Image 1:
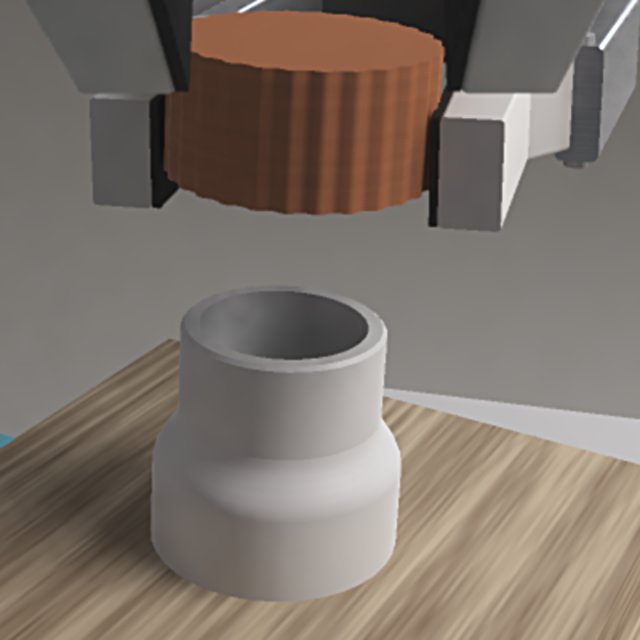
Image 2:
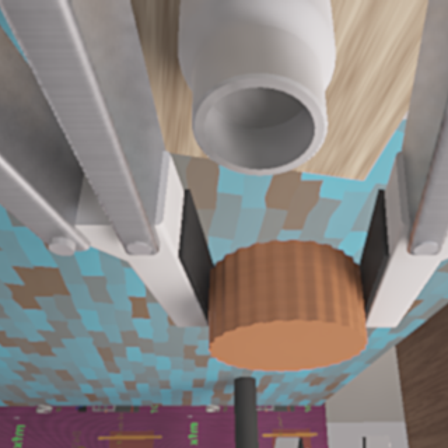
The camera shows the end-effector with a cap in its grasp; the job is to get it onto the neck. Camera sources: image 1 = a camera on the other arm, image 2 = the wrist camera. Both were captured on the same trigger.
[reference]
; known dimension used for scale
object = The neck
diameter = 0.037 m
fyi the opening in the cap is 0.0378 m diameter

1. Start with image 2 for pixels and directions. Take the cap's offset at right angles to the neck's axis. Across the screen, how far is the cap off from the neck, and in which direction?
5.3 mm to the right
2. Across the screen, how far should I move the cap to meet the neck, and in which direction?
5.3 mm to the left
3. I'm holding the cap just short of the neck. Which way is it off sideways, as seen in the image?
Right.
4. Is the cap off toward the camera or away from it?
away
